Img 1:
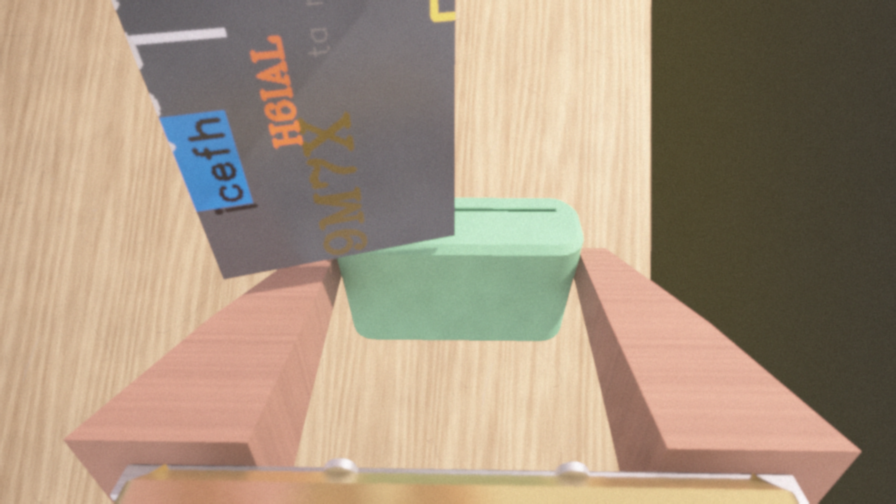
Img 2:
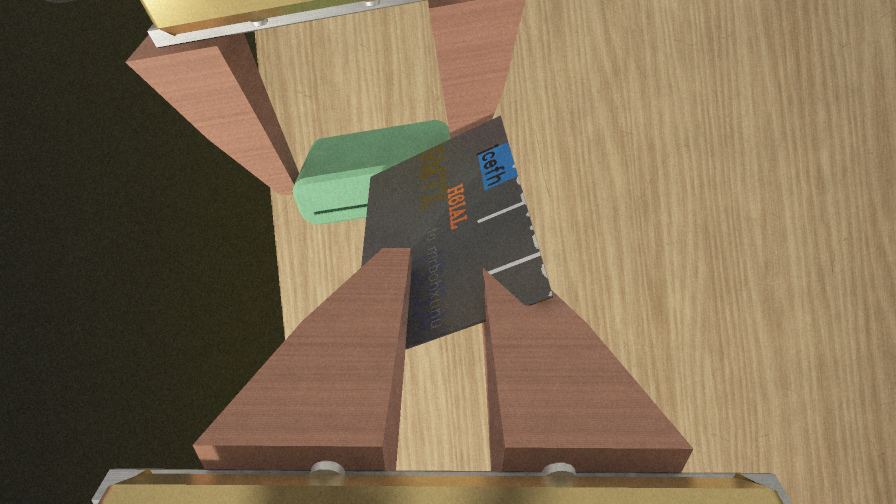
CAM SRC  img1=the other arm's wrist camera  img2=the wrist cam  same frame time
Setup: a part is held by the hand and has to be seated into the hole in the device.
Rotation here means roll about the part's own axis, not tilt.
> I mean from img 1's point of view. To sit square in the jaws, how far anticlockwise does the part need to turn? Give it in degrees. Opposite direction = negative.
-27
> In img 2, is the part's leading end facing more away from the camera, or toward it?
away
